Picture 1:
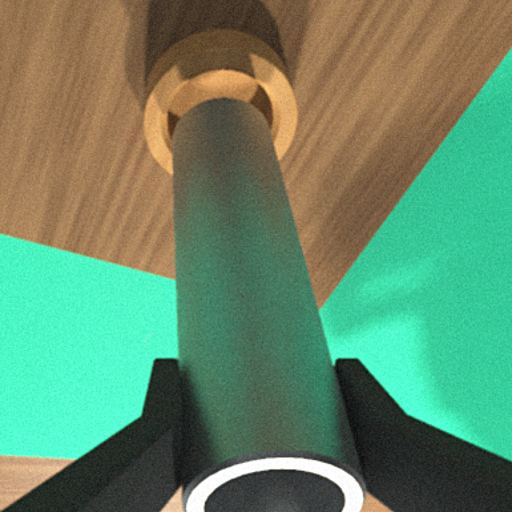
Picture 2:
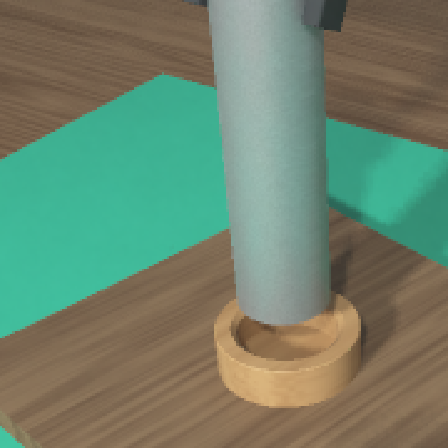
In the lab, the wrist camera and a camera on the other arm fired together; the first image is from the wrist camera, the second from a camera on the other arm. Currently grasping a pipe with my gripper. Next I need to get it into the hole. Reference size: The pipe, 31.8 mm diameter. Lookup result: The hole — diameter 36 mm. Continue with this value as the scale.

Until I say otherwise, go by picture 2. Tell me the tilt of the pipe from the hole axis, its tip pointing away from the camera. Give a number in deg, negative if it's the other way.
0
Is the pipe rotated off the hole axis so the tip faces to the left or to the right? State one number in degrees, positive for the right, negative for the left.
0
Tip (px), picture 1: [221, 143]
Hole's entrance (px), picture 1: [220, 123]
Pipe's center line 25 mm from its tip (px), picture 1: [227, 186]
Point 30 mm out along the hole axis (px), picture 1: [227, 172]
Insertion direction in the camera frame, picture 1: [0.00, -0.65, 0.76]
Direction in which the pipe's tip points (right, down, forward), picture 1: [0.00, -0.65, 0.76]
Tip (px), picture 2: [284, 297]
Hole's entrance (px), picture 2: [287, 324]
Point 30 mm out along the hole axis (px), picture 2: [283, 253]
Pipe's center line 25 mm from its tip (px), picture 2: [280, 235]
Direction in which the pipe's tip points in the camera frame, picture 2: [-0.04, 0.78, 0.62]
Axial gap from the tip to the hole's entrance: 12 mm
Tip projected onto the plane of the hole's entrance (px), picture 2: [286, 324]
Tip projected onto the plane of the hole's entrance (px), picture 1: [218, 124]
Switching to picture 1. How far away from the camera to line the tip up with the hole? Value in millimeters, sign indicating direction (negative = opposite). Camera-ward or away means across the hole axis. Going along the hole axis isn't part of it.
0
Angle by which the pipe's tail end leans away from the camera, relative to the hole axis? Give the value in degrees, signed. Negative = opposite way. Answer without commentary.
0
